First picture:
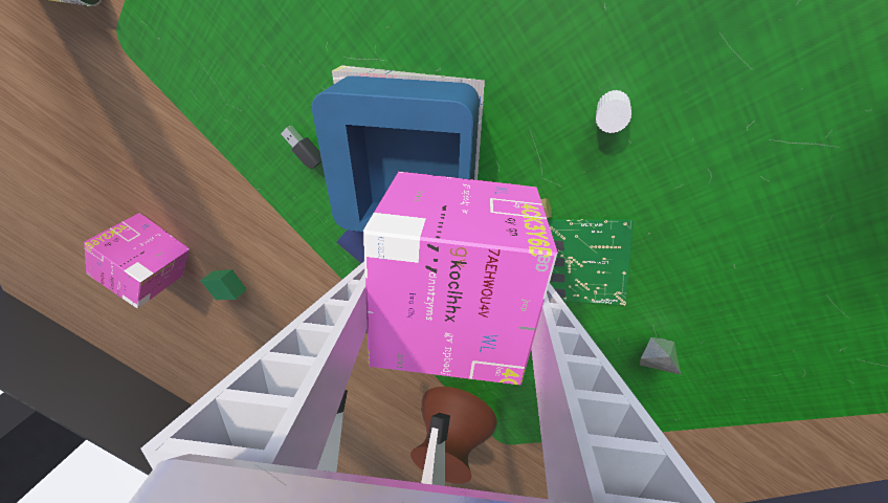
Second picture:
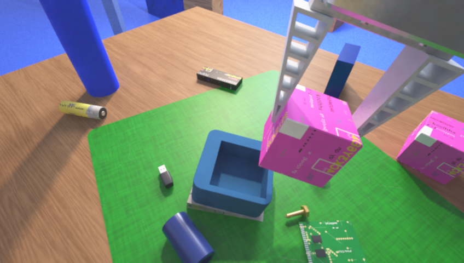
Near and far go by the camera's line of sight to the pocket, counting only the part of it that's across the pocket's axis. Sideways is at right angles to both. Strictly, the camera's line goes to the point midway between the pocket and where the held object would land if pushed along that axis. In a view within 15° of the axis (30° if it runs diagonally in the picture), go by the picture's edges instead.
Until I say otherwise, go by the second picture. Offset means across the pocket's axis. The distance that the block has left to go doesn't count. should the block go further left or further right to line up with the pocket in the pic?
further left
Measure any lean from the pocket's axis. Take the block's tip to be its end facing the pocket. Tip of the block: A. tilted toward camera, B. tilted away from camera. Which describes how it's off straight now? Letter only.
A
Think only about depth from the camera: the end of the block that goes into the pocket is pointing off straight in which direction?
Toward the camera
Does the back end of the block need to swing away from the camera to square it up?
No
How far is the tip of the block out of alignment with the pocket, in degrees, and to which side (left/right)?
2 degrees, left
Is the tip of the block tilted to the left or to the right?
The tip is tilted to the left.
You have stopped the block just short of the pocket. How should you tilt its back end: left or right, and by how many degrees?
Left, 2°
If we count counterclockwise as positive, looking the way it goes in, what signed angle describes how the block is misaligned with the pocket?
-3°
